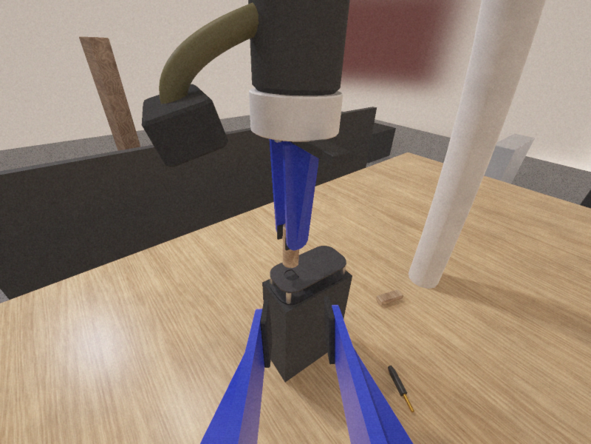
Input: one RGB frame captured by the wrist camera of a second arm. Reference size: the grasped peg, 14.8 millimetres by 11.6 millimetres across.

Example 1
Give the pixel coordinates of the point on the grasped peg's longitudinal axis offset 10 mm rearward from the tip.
(290, 254)
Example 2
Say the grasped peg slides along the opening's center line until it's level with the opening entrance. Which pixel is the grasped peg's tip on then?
(290, 277)
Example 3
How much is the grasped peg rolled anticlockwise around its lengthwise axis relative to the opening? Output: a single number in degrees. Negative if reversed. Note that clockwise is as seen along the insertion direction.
5.5
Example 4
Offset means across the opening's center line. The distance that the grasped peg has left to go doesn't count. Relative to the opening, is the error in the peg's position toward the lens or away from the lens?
Toward the lens
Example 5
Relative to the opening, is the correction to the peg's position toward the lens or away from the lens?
Away from the lens
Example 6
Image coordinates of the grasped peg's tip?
(290, 262)
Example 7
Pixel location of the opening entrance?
(291, 274)
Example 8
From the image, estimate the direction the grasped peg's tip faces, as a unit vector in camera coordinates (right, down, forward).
[-0.03, 0.85, 0.52]
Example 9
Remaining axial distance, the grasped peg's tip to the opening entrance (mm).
19 mm
